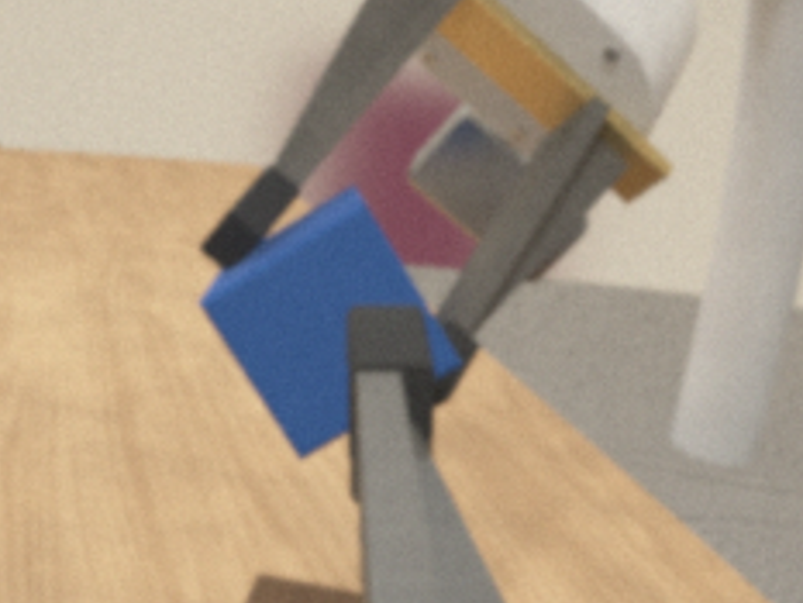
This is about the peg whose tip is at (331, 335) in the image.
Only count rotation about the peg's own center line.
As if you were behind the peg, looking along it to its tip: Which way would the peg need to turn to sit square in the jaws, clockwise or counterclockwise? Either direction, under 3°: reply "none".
Clockwise

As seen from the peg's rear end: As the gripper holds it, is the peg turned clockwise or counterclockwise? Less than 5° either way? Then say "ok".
Counterclockwise

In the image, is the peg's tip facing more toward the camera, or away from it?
Toward

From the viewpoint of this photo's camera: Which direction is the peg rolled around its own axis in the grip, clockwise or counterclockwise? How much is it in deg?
Clockwise, 17.7°
